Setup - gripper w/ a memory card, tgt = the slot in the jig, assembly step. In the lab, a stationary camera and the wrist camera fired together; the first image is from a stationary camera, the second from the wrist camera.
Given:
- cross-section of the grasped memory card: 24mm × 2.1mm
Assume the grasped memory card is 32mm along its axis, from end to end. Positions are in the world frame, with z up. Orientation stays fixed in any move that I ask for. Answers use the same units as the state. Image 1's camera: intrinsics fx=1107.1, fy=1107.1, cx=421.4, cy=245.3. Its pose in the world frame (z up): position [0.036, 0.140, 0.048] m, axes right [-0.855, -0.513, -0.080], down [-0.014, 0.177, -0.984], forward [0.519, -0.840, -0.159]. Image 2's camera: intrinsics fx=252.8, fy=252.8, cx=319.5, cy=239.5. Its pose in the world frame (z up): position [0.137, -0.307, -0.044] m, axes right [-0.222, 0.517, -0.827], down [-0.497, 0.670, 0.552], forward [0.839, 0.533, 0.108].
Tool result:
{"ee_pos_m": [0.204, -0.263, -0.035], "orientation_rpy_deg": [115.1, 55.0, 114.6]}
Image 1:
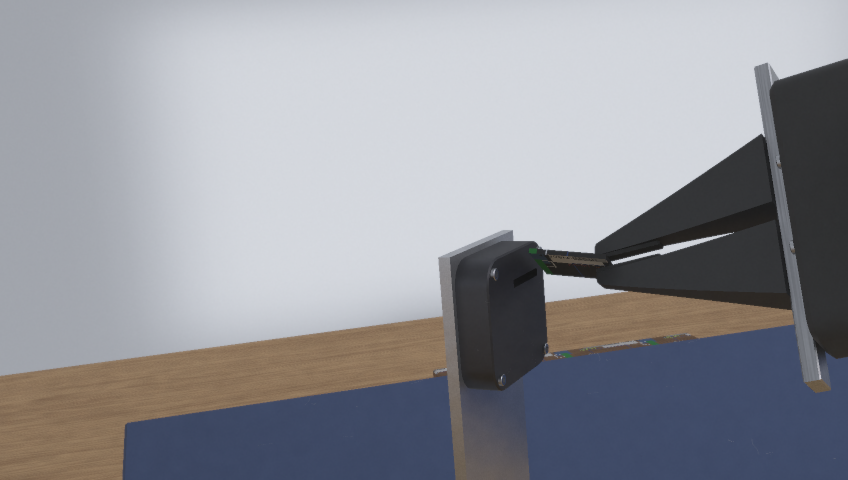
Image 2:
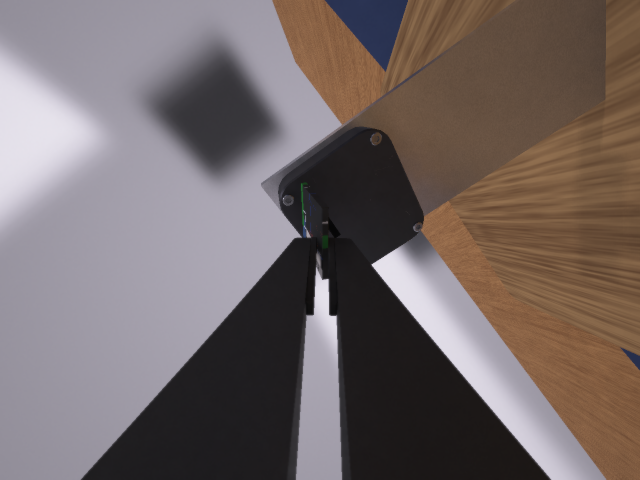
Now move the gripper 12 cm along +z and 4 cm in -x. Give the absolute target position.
[0.164, -0.263, 0.085]
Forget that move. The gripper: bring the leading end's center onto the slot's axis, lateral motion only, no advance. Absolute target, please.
[0.204, -0.256, -0.040]
